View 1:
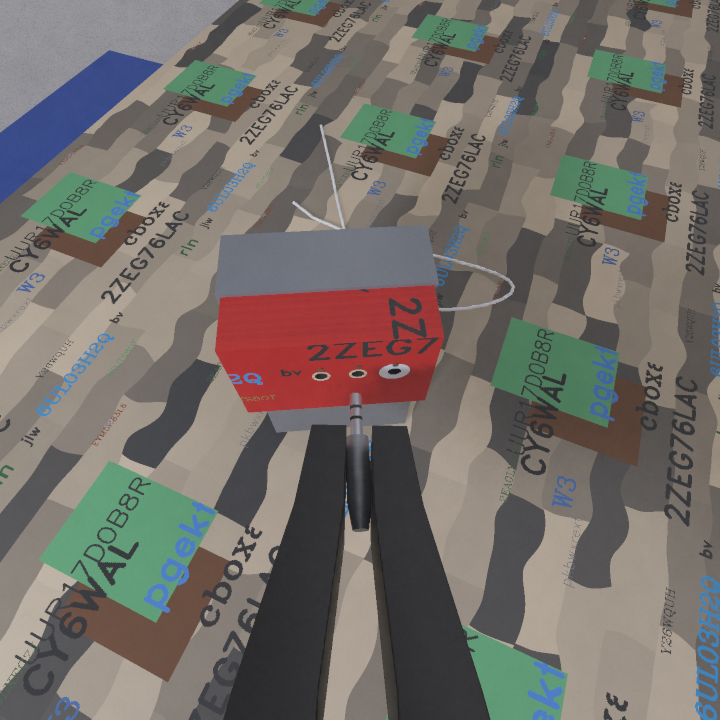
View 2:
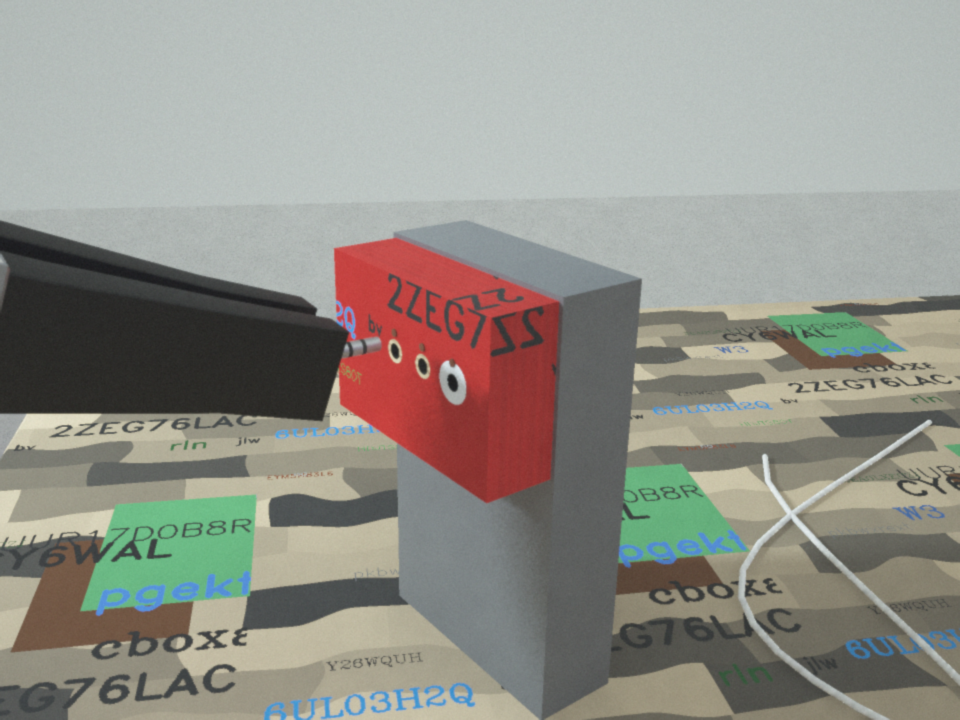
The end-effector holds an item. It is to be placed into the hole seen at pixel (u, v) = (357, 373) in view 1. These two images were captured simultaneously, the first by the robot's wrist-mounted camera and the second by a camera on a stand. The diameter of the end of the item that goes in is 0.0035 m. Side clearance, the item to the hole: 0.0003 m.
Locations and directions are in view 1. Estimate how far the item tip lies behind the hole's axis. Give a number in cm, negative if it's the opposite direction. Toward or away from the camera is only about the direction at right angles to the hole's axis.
-0.8

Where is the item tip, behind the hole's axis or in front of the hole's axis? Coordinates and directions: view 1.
in front

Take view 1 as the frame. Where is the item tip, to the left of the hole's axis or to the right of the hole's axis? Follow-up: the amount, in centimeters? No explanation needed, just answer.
0.1 cm left

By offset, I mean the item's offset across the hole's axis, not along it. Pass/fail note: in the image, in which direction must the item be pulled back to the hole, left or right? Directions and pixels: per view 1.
Right

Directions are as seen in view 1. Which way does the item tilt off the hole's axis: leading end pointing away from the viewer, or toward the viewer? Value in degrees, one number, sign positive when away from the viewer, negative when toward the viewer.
2

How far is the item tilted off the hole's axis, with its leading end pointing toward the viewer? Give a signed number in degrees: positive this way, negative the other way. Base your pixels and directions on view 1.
-2

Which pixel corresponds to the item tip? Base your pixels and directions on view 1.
(355,394)

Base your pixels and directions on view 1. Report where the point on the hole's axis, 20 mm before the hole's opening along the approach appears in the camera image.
(362,431)

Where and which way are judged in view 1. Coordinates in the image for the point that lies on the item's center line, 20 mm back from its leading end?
(357,458)

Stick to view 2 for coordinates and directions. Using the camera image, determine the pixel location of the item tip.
(379,343)

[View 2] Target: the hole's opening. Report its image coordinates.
(422,366)

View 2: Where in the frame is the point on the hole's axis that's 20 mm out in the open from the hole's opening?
(349,385)

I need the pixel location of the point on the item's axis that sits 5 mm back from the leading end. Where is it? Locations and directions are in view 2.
(360,347)

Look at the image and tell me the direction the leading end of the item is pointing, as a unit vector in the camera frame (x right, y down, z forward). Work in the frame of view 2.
[0.81, -0.18, 0.56]

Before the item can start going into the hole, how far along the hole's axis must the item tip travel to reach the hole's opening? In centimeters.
1.1 cm

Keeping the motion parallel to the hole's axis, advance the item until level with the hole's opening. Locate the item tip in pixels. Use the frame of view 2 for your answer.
(418,334)

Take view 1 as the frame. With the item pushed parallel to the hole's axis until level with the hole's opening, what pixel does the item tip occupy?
(352,362)
